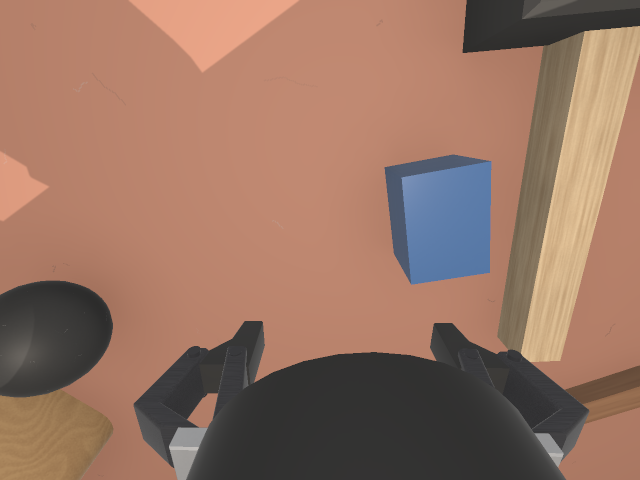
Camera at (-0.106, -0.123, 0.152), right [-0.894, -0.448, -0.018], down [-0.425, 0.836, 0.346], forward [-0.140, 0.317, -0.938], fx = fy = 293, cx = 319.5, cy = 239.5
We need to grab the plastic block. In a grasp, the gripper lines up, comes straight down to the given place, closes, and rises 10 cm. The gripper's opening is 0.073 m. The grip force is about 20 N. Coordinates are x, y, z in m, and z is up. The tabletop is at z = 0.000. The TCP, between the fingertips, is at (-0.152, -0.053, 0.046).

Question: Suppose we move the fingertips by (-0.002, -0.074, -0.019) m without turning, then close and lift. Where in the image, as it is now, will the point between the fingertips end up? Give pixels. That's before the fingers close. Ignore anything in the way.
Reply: (432, 176)

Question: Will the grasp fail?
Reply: No.

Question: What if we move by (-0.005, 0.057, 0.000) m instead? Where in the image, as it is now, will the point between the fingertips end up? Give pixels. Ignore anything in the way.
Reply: (301, 421)

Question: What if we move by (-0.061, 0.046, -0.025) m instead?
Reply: (397, 402)
